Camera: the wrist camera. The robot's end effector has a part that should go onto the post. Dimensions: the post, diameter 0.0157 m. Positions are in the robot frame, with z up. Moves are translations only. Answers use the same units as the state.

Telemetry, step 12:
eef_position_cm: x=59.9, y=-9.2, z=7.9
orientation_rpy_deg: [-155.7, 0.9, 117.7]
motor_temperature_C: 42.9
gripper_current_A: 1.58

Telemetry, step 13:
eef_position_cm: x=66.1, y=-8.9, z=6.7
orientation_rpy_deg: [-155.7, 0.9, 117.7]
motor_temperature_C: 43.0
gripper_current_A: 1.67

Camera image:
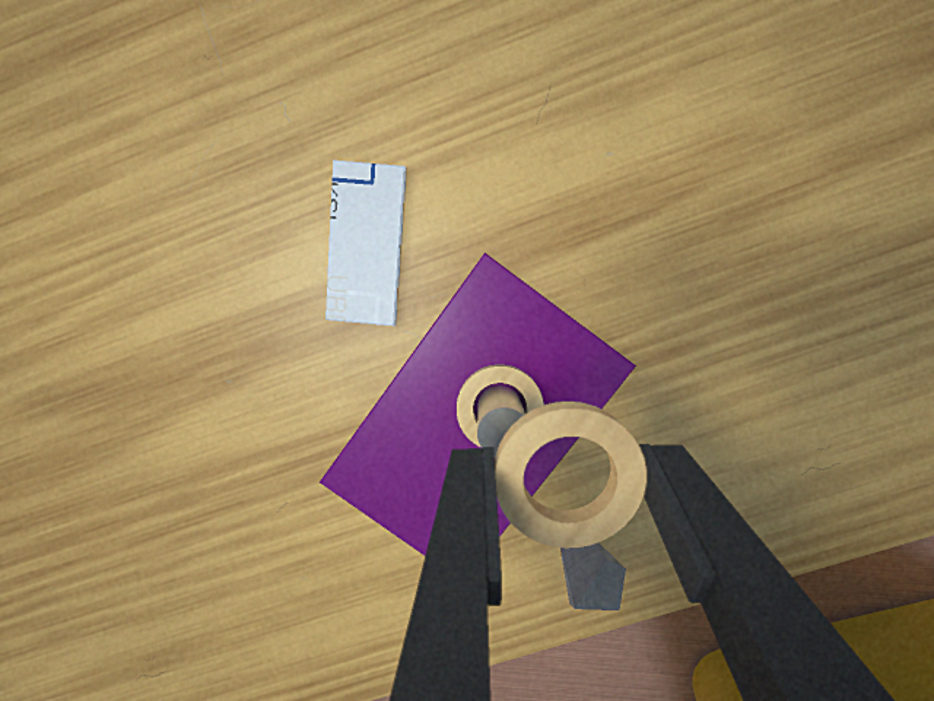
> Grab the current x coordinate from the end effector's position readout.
66.1
